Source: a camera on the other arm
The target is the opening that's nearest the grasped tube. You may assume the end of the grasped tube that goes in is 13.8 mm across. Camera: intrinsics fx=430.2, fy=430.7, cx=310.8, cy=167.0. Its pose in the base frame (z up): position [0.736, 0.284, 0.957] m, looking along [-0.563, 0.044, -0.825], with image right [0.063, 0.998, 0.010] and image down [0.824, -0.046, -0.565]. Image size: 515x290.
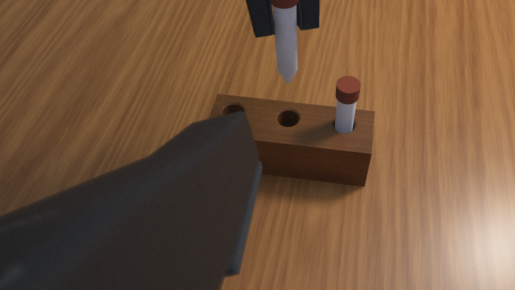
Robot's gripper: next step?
Move the grasped tube 0.13 cm left. Then guide it straight in.
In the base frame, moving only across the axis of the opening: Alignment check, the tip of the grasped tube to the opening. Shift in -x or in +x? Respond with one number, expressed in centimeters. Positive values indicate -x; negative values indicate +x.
-0.04
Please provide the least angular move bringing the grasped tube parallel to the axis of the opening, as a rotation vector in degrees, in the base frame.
[0, 0, 0]
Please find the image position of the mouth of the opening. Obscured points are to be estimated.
x=288, y=117
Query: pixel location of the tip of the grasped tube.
x=288, y=81
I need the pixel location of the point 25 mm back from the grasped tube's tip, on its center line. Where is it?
x=286, y=53
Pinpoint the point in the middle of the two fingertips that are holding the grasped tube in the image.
x=286, y=30
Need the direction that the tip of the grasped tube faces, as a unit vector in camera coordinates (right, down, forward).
[-0.01, 0.56, 0.83]
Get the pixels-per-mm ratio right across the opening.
1.3
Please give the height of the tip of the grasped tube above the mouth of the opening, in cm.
3.77 cm
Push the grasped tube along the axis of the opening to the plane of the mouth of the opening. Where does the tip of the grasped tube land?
x=289, y=117
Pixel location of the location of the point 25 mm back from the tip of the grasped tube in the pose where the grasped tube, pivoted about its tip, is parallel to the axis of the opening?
x=286, y=53
